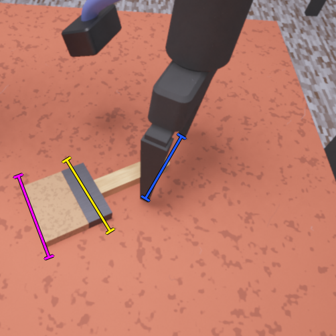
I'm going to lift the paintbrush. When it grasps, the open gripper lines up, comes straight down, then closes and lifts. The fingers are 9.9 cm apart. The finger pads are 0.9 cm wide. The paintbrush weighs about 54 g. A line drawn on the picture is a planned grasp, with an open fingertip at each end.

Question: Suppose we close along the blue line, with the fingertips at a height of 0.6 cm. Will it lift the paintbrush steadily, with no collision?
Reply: No.
